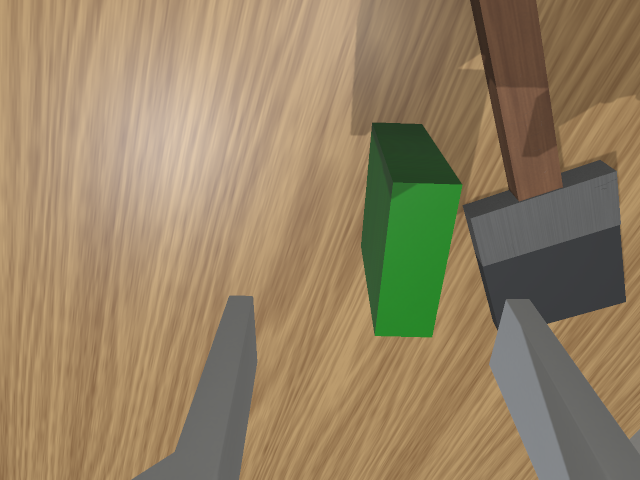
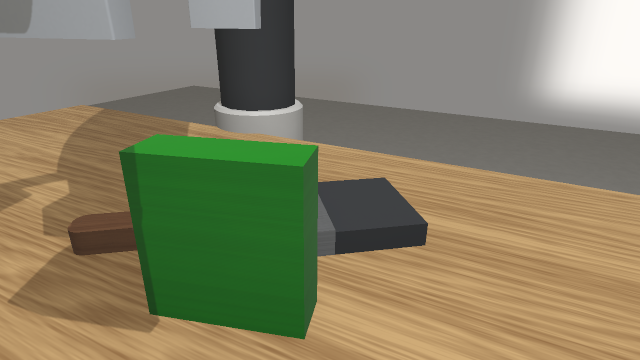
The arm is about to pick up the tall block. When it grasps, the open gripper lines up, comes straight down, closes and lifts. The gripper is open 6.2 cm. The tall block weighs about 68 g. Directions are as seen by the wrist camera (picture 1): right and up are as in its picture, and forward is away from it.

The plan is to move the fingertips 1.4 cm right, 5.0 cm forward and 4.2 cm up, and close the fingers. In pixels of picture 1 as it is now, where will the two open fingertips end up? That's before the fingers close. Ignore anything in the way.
(312, 187) and (483, 190)

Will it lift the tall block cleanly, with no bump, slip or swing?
Yes

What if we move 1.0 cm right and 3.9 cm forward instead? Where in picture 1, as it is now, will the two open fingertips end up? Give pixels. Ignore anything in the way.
(300, 308) and (483, 311)

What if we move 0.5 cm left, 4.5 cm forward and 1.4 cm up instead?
(259, 266) and (436, 268)
